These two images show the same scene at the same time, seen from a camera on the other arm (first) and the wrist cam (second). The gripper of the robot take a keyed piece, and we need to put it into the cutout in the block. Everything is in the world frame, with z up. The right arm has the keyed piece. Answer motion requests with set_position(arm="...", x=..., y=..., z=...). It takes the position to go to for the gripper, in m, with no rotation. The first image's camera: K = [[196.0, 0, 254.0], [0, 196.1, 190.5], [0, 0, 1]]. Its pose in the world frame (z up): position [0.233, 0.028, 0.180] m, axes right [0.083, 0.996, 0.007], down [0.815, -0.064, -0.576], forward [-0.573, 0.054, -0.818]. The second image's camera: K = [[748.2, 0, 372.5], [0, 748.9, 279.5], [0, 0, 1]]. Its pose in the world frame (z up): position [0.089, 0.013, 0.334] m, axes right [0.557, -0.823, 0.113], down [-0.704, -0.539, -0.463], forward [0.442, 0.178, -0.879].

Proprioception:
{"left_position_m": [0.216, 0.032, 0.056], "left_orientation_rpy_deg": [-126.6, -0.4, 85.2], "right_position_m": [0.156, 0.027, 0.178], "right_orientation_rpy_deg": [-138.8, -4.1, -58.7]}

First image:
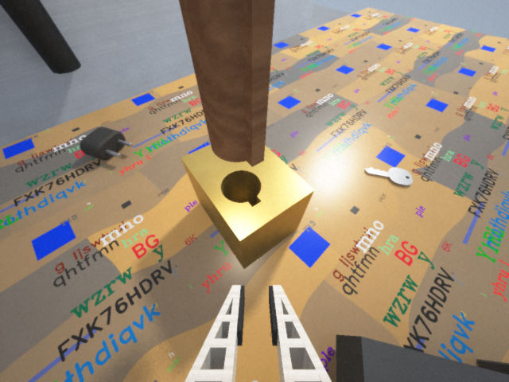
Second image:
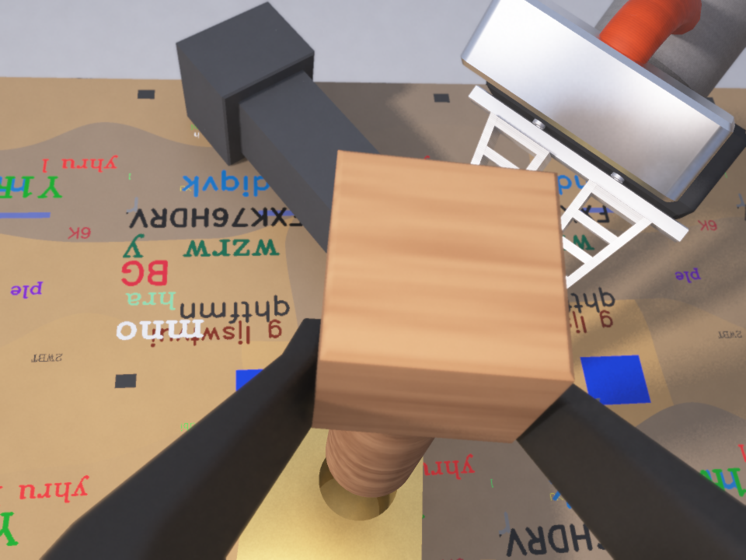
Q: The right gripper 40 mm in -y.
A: set_position(arm="right", x=0.156, y=-0.013, z=0.178)
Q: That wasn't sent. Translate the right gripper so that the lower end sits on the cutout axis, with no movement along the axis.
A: set_position(arm="right", x=0.156, y=0.027, z=0.178)
